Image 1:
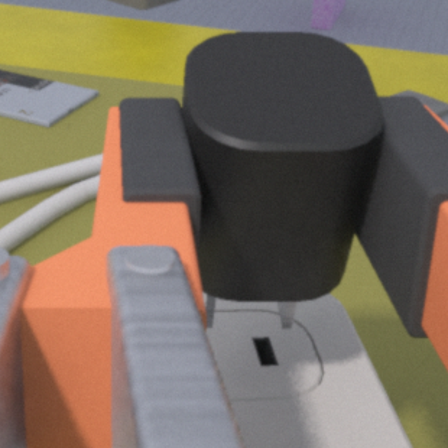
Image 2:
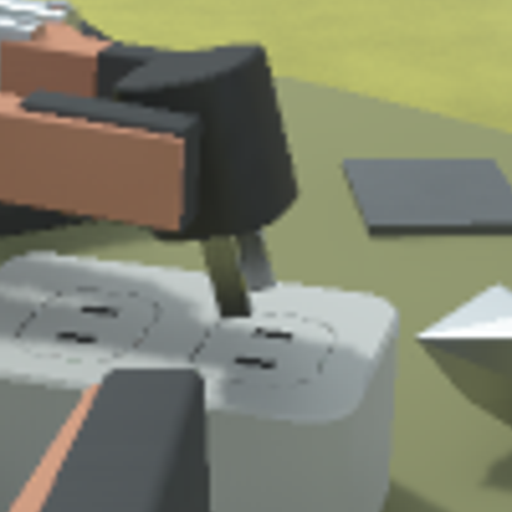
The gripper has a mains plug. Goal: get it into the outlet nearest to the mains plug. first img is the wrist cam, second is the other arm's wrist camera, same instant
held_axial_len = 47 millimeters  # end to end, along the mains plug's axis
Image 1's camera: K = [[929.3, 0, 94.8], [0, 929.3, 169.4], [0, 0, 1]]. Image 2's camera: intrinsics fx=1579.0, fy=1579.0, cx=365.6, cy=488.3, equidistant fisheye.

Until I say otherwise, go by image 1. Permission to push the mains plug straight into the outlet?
No. Tilt the mains plug's top 3° left and 15° away from the camera, pivoting on its tip. Twist it 3° counterclockwise, as seen from its top. Move the mains plug 2.3 mm left and 2.3 mm away from the camera. Then guide it straight in.
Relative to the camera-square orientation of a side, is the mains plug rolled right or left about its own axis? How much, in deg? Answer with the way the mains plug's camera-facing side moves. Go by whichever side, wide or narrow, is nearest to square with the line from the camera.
right, 13°
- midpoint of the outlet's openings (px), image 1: (228, 352)
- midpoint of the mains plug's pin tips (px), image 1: (244, 314)
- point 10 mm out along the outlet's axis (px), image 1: (231, 304)
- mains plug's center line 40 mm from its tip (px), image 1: (274, 124)
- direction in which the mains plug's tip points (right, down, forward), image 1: [0.00, 0.75, 0.66]
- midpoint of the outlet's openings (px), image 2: (264, 348)
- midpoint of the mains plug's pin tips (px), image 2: (248, 303)
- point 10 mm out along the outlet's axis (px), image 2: (265, 300)
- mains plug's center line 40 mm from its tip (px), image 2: (197, 101)
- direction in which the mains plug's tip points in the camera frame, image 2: [0.20, 0.86, 0.46]
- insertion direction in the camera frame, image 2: [-0.05, 0.85, 0.53]
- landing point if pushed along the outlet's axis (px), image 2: (248, 350)
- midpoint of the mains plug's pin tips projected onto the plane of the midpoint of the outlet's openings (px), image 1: (241, 362)
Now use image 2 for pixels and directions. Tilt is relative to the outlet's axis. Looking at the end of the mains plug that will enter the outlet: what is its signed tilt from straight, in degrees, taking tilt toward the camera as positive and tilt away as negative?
4°
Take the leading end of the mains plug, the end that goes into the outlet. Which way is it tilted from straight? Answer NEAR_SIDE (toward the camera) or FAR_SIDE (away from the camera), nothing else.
NEAR_SIDE
